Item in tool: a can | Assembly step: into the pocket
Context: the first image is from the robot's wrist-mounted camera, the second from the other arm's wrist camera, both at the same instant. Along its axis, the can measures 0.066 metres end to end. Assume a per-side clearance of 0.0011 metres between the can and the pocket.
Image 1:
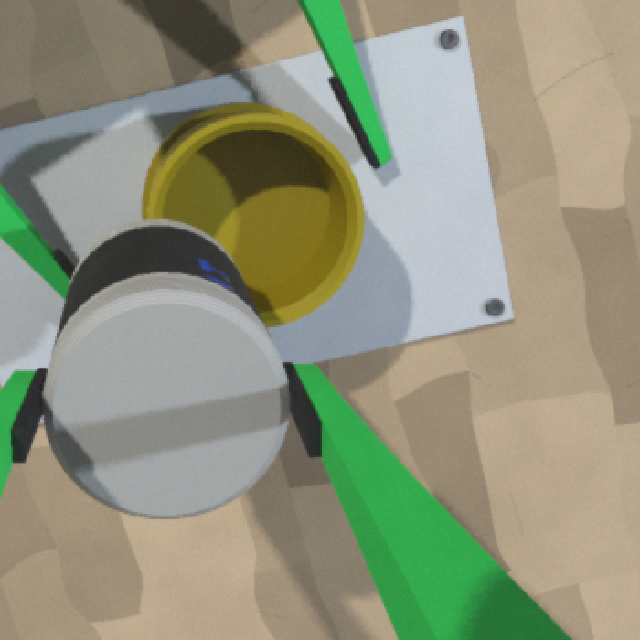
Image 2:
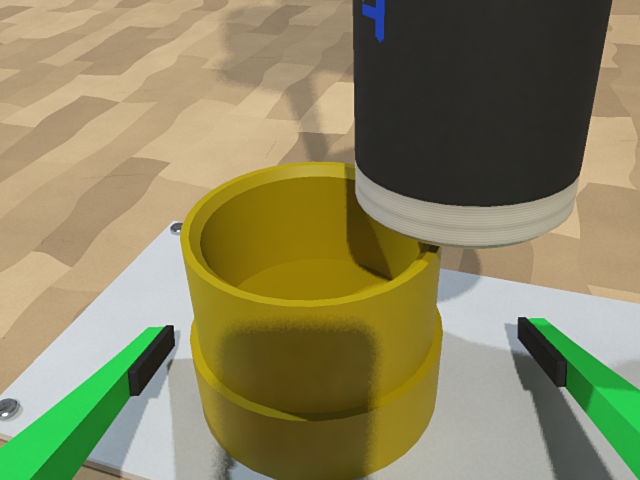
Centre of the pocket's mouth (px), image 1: (255, 224)
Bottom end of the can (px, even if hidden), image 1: (156, 304)
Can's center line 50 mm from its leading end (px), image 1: (163, 379)
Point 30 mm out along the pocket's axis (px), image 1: (269, 246)
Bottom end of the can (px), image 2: (461, 198)
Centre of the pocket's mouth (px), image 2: (311, 222)
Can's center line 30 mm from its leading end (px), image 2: (473, 54)
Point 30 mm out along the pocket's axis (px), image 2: (305, 83)
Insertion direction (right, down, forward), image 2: [0.02, 0.82, 0.57]
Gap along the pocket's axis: 3 mm
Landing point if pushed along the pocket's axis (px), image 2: (460, 209)
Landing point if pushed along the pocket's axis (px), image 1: (156, 301)
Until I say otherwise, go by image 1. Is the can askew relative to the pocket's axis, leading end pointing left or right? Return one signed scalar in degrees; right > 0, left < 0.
-2
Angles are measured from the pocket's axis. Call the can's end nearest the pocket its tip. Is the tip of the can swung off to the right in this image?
No.
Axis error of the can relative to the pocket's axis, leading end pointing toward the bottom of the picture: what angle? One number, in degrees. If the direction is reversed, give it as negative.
-3
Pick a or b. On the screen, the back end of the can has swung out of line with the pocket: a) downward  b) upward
a
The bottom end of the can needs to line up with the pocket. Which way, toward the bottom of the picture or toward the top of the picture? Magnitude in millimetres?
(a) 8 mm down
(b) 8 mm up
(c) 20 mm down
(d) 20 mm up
d
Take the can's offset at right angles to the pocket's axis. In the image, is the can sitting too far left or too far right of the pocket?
Left
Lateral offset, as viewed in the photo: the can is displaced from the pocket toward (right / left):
Left
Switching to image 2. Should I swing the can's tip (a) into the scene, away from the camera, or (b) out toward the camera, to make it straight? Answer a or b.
a
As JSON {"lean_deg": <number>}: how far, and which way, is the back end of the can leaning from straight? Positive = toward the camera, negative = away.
{"lean_deg": -3}
